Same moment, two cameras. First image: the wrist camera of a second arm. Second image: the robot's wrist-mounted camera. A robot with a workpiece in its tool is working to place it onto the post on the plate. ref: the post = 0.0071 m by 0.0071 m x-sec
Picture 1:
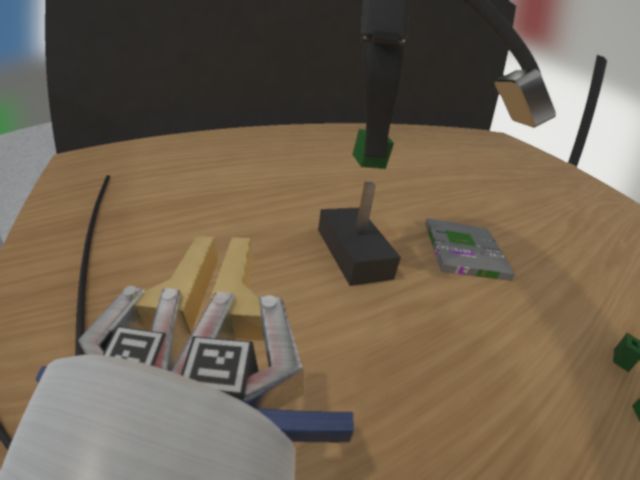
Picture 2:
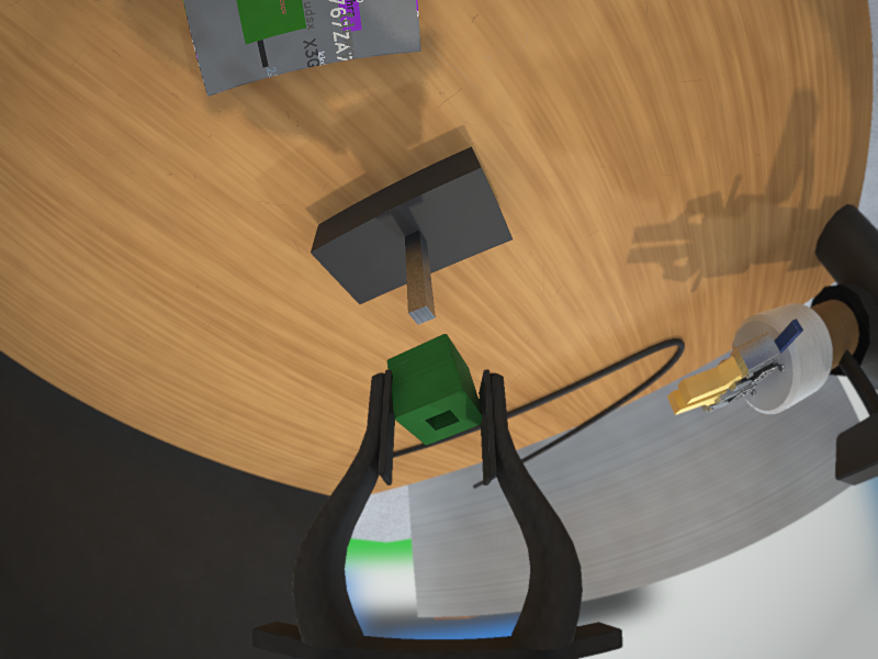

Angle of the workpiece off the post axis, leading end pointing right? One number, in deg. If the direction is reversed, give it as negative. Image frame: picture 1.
-6

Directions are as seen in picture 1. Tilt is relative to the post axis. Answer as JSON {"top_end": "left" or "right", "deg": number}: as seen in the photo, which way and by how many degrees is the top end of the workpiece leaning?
{"top_end": "right", "deg": 6}

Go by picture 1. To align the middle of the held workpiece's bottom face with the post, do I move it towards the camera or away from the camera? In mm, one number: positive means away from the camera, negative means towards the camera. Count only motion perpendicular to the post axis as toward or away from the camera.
1.4

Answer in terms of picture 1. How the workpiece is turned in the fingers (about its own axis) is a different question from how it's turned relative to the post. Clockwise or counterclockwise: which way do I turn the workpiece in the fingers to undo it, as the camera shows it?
clockwise

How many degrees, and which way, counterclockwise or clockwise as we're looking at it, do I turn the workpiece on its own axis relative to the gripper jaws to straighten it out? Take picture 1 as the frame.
24 degrees clockwise

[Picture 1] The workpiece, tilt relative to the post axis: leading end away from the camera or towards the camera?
away

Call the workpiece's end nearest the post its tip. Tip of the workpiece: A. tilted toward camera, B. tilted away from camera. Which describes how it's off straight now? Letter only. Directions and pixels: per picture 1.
B

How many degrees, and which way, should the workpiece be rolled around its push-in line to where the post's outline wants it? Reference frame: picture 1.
3° counterclockwise.

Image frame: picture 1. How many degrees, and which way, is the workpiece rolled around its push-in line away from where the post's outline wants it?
3° clockwise.
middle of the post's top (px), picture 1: [370, 183]
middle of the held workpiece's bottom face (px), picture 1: [368, 161]
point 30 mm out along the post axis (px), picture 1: [376, 147]
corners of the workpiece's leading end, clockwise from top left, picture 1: [351, 154], [376, 156], [386, 169], [360, 167]
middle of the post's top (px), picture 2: [422, 315]
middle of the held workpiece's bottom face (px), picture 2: [429, 364]
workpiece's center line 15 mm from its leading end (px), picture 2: [438, 401]
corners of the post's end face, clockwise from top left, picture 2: [408, 313], [426, 305], [435, 317], [417, 324]
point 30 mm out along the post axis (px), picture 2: [428, 390]
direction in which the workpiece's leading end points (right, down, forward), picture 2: [-0.19, -0.69, 0.70]
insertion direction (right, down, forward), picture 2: [-0.09, -0.76, 0.64]
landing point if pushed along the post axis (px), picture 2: [425, 323]
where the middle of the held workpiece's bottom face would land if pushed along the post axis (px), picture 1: [364, 183]

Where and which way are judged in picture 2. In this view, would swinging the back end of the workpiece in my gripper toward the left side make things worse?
No
